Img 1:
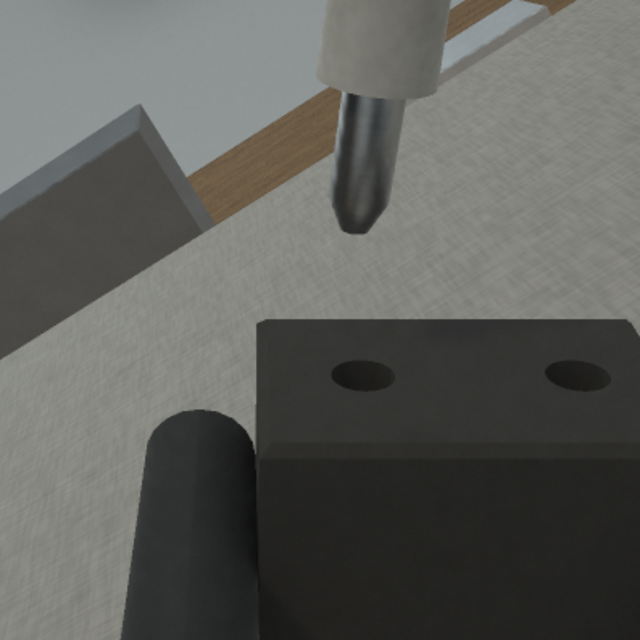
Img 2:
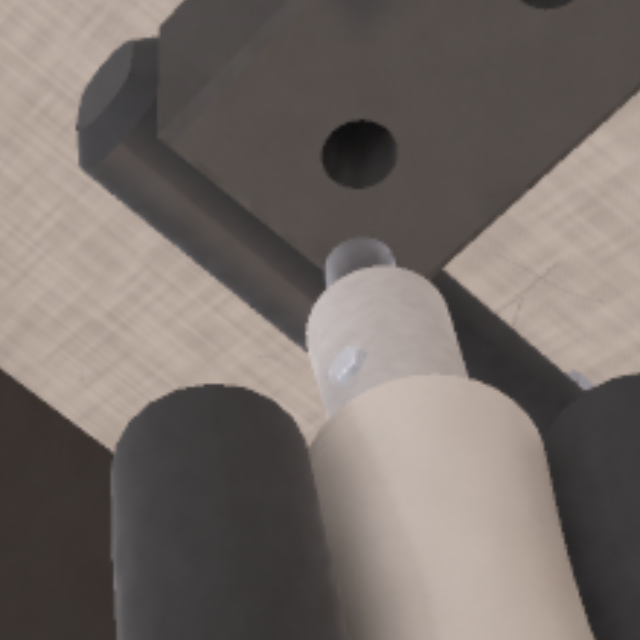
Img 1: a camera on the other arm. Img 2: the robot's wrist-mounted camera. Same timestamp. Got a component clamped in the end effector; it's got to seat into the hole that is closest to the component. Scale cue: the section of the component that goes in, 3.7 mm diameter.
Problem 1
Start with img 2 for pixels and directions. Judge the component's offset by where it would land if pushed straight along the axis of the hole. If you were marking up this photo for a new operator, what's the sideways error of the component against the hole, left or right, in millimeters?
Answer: Left, 0.9 mm
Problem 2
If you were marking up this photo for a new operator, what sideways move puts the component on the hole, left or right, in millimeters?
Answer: Right, 0.9 mm
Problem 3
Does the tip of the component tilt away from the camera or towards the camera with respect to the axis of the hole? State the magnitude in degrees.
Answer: away, 3 degrees
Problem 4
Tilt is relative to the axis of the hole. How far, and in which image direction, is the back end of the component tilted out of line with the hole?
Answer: 4° to the right
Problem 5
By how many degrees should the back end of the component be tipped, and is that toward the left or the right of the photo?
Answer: 4°, toward the left.
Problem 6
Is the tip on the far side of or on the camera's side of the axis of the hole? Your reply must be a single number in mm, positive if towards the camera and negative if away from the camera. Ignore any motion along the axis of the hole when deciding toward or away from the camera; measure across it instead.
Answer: -0.6
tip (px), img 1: [354, 229]
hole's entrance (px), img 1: [363, 375]
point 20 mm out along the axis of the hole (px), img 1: [383, 58]
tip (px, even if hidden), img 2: [355, 254]
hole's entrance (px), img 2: [359, 154]
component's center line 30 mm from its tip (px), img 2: [449, 574]
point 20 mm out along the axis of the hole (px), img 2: [387, 343]
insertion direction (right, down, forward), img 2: [0.05, -0.59, 0.81]
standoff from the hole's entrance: 10.0 mm
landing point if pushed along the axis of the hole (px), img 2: [343, 166]
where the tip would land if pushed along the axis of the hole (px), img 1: [345, 374]
